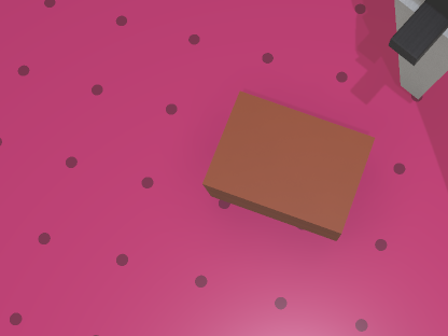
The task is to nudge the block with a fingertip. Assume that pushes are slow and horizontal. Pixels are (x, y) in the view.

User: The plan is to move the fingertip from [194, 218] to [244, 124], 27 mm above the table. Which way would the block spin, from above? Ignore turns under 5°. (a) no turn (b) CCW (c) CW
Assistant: c
